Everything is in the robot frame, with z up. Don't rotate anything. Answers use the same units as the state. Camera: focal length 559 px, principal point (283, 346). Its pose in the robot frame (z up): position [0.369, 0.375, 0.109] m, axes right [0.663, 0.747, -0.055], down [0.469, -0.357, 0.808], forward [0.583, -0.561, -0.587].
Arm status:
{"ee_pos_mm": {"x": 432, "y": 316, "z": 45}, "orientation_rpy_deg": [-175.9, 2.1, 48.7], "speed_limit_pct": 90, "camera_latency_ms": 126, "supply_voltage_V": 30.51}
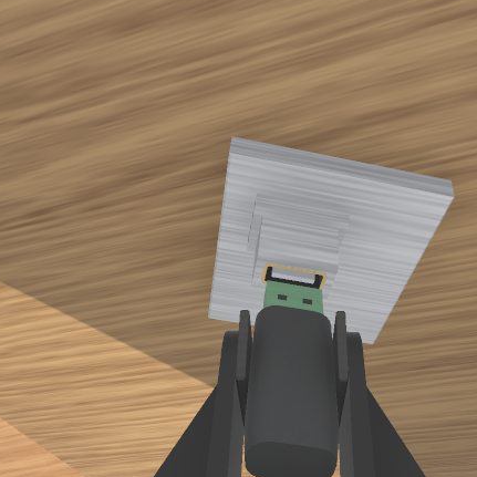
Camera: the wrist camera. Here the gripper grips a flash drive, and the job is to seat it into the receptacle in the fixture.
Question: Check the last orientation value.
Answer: [-175.9, 2.1, 48.7]
